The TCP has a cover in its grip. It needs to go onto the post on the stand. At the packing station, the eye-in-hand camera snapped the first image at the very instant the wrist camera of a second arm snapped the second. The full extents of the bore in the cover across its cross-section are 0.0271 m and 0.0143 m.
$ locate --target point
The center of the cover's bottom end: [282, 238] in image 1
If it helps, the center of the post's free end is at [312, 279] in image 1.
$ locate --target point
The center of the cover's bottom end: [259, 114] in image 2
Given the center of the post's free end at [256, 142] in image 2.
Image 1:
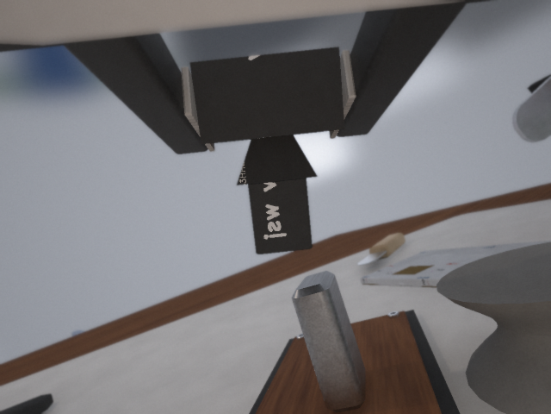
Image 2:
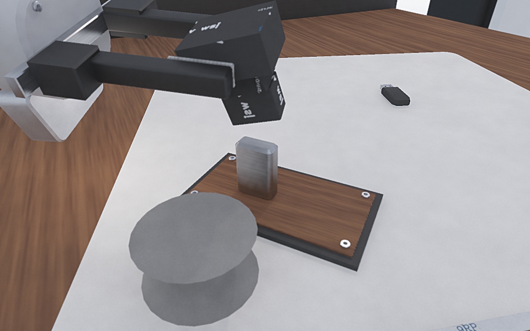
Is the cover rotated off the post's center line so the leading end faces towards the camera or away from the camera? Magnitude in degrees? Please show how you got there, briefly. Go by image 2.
If it were straight, the cover would be seen about 65° from end-on
It's seen about 58° from end-on
Its top leans 65 - 58 = 7° towards the camera, so its leading end points away from the camera
So: Away, 7°
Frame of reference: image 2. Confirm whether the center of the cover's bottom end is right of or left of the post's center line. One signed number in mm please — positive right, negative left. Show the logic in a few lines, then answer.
Leading end at [259, 114], post at [256, 142]
Gap along the axis ≈ 15.9 mm
Pushed straight on, it lands at [259, 138]
Its miss has a component of 3.2 px right
Scale that way ≈ 1.67 px/mm
Offset = 3.2 / 1.67 = 1.9 mm
So: +1.9
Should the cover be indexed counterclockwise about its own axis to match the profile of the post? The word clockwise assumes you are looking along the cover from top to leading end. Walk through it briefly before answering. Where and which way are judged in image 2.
Across its leading end, its midline runs from [236, 117] to [283, 111]
Matched to the post, that would run from [238, 113] to [282, 115]
So it's rolled about 13° counterclockwise
So: No
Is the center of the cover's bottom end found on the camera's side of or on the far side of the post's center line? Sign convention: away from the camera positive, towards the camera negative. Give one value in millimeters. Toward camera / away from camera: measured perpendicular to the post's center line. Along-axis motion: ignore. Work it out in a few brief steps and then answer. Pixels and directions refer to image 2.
Image 2: leading end at [259, 114], post at [256, 142]
Image 1: leading end at [282, 238], post at [312, 279]
Let g be the gap along the axis, d the offset away from image 2's camera, and s the offset to the right in image 2
s ≈ 1.9 mm
In image 2 it looks 16.3 mm out along the axis: 0.87 g + 0.5 d = 16.3
In image 1 it looks -5.5 mm across the axis (right is positive): -0.96 d - 0.29 s = -5.5
Solving: g = 15.8 mm, d = 5.2 mm
So: +5.2
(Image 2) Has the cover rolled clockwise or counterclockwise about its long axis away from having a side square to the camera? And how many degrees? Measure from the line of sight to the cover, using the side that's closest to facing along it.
Clockwise, 24°
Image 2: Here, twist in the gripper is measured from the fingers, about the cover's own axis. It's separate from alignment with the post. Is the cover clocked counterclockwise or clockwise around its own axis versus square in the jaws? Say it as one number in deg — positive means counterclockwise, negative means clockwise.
0
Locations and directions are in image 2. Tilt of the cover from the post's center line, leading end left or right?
Right
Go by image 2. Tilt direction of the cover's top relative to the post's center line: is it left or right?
Left
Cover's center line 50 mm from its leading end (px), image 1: [266, 82]
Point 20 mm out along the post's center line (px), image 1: [294, 221]
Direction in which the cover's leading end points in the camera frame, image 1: [0.10, 0.98, 0.19]
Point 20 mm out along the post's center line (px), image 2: [255, 111]
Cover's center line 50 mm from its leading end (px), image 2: [228, 31]
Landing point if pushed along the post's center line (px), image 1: [296, 284]
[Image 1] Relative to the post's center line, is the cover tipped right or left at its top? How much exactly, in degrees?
Right, 12°
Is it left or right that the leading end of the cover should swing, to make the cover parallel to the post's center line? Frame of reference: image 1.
Right
